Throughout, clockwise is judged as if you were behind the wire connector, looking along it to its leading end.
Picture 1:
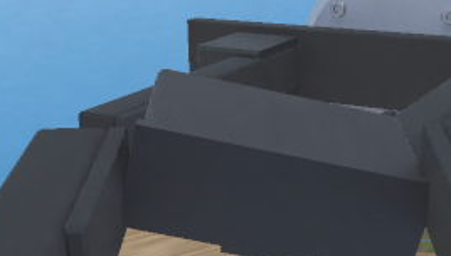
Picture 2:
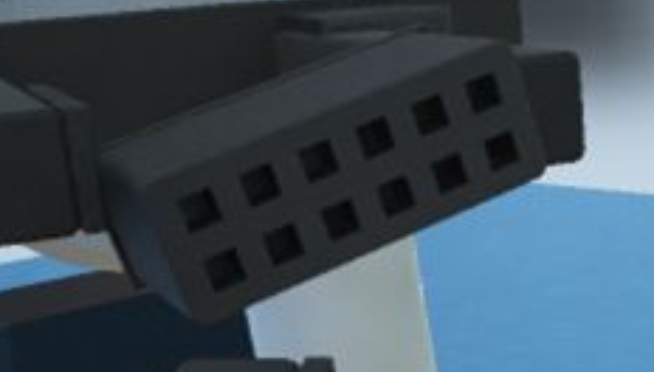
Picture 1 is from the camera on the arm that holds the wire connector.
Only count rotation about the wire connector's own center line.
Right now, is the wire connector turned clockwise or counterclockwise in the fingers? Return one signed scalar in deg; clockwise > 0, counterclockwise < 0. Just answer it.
14
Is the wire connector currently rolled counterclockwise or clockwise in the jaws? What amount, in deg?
Clockwise, 14 deg
